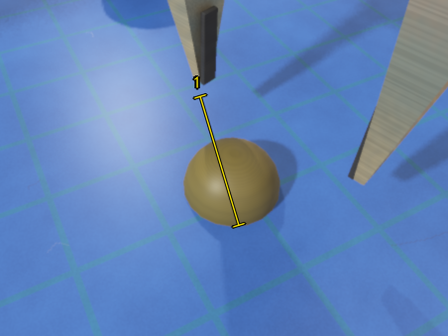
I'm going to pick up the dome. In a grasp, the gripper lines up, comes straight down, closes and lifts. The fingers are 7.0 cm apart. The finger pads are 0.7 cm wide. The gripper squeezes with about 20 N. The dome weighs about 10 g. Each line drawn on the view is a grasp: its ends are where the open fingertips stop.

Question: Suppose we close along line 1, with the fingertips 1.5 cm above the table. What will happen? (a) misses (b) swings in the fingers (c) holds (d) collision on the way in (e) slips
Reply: e
